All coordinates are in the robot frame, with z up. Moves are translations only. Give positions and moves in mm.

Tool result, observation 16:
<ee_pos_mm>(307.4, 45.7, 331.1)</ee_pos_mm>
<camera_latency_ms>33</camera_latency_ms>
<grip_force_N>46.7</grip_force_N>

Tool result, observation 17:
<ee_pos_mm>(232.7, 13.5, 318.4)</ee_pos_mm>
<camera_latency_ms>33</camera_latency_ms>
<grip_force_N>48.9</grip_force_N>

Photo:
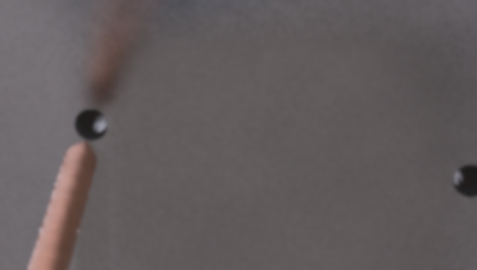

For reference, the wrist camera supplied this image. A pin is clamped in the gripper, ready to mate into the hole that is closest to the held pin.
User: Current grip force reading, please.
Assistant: 48.9 N
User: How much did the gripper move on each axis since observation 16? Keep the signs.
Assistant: (-74.7, -32.2, -12.7)
